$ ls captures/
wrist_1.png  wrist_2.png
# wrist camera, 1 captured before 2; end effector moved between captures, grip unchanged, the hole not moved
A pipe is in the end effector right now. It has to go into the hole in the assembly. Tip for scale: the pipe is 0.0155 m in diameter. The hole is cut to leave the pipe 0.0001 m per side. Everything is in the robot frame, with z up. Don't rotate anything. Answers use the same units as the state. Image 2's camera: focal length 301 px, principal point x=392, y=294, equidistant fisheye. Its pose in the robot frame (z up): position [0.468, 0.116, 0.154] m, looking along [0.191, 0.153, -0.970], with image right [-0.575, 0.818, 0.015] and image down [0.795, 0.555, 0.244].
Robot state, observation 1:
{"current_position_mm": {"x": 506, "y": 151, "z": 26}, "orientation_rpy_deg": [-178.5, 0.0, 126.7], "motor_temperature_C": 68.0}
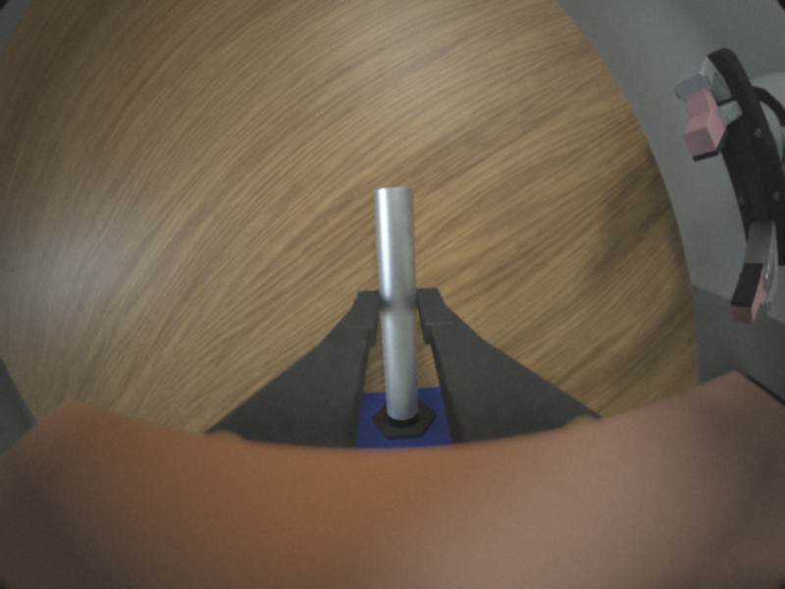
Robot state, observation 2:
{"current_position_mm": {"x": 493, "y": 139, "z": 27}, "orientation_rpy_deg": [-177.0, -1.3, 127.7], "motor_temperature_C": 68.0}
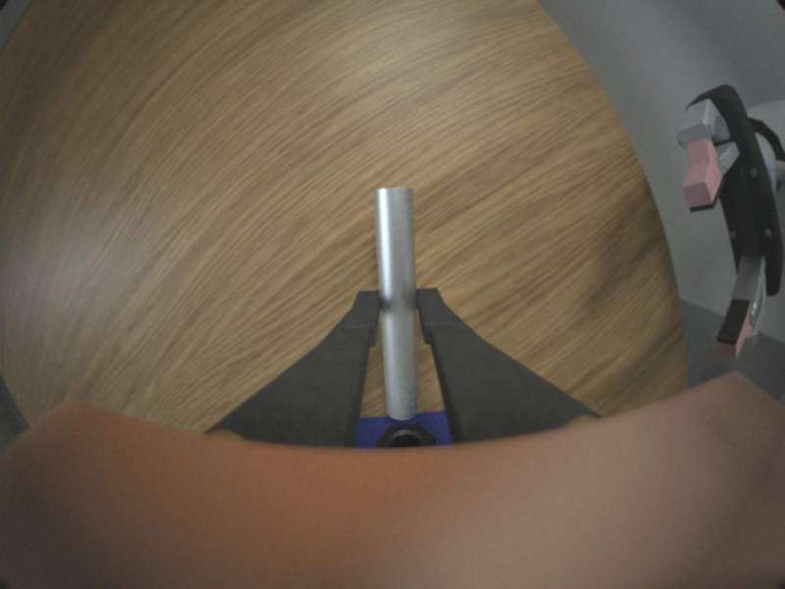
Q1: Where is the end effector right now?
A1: {"x": 493, "y": 139, "z": 27}

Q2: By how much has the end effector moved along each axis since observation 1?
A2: {"x": -13, "y": -12, "z": 1}
